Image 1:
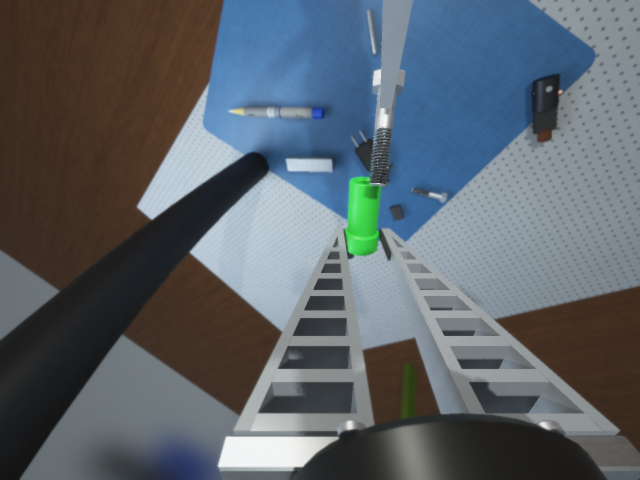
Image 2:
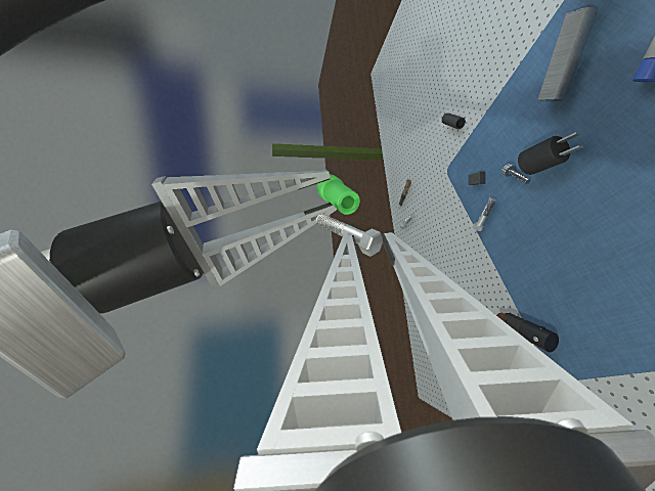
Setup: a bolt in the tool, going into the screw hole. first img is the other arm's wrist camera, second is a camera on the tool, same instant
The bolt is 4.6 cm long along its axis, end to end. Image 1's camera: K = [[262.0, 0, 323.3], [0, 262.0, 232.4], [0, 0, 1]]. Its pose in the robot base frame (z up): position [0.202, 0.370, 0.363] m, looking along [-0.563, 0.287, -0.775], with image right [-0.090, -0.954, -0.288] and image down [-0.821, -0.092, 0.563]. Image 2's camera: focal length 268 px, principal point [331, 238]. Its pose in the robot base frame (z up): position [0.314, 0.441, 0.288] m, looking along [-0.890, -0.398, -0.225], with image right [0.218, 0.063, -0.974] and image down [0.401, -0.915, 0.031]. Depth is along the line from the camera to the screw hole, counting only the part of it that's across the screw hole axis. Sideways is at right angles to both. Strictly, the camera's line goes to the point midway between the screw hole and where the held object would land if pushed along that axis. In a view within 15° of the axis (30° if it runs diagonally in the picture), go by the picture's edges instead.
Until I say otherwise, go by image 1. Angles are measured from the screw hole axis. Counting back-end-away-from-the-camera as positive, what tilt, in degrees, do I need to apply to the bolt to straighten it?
-22 degrees
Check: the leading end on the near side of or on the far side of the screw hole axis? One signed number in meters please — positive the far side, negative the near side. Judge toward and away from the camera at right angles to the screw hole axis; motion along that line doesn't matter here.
-0.0225
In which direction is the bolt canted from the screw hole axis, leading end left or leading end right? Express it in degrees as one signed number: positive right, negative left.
-1
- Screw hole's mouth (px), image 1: [365, 180]
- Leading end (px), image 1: [377, 185]
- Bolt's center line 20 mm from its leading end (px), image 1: [382, 138]
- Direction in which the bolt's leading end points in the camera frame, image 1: [-0.08, 0.99, 0.10]
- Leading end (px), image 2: [320, 219]
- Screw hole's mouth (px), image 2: [349, 203]
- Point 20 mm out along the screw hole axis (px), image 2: [362, 213]
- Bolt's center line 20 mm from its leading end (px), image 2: [341, 229]
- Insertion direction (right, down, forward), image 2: [-0.36, -0.44, 0.82]
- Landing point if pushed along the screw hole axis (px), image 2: [318, 216]
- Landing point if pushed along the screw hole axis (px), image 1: [376, 195]
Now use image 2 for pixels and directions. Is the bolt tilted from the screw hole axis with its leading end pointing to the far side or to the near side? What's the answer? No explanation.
Near side
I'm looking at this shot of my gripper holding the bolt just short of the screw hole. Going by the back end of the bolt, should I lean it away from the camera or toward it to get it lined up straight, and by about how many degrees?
Toward the camera, 15°
